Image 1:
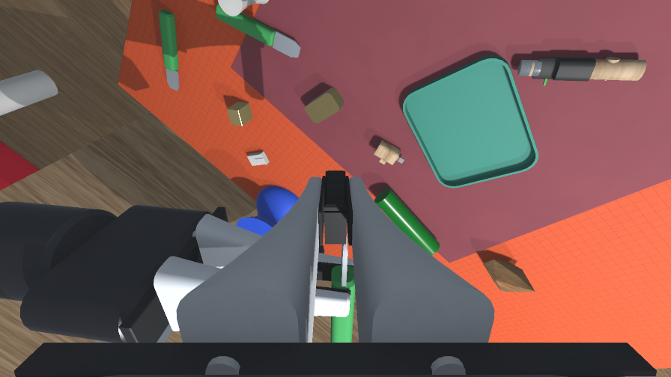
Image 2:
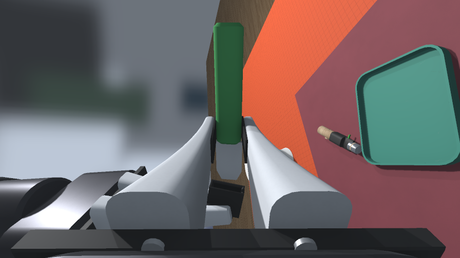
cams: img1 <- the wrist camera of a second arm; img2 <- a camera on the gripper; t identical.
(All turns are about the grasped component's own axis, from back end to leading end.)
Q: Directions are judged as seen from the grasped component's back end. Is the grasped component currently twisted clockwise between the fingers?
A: yes
